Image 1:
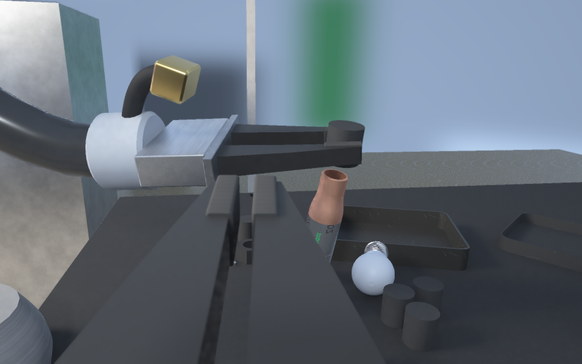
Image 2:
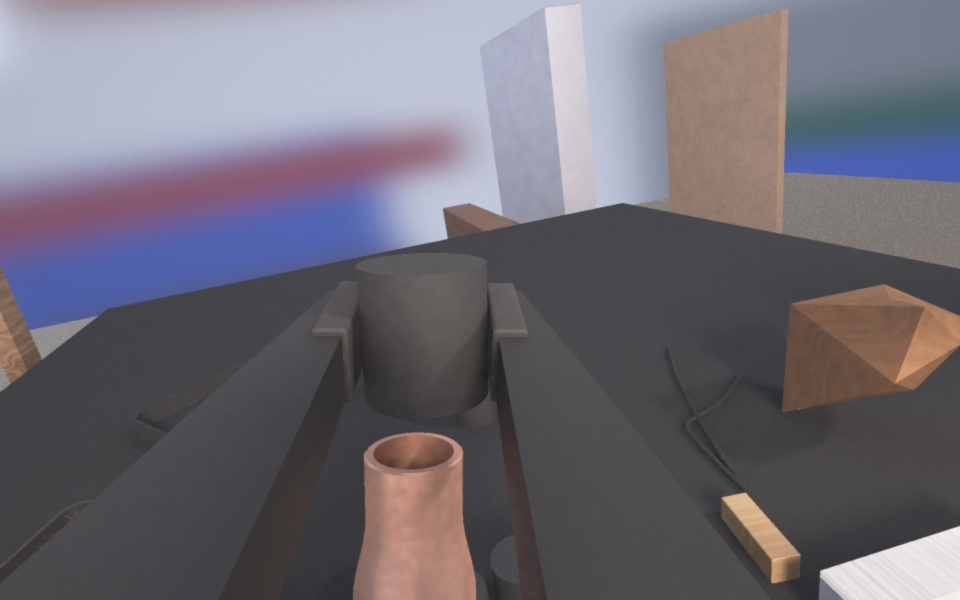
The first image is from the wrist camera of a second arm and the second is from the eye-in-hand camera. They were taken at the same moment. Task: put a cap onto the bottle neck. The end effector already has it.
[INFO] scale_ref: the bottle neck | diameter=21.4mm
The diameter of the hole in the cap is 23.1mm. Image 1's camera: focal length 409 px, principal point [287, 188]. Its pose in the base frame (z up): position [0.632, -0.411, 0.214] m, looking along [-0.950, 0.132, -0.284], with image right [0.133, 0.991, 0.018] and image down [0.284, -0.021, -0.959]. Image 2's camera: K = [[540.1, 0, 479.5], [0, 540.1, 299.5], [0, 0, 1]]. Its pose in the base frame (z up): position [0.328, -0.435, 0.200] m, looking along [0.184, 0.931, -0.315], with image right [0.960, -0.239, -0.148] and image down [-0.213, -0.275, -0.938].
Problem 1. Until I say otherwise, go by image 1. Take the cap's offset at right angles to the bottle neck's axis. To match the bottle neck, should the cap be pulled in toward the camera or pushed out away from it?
Pushed out
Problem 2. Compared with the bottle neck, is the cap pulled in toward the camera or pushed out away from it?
Pulled in
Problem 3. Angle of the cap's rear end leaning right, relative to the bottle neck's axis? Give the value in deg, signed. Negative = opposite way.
-5
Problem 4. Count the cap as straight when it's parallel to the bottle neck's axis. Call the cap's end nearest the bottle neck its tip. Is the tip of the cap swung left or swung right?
It's swung right.
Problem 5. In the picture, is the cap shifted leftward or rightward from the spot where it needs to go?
It's shifted rightward.
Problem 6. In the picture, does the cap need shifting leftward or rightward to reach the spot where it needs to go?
It needs shifting leftward.
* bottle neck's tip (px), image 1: [335, 174]
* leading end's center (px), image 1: [341, 161]
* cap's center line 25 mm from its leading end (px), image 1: [346, 130]
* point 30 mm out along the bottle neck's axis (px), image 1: [344, 138]
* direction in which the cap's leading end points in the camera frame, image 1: [-0.09, 0.91, 0.42]
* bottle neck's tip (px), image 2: [413, 451]
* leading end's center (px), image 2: [427, 392]
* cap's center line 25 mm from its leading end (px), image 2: [422, 280]
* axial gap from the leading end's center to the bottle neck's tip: 12.7 mm
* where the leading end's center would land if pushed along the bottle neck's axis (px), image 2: [427, 447]
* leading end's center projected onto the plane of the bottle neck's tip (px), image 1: [337, 176]
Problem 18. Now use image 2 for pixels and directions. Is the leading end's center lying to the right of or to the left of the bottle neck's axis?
right
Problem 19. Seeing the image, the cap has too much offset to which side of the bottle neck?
The right
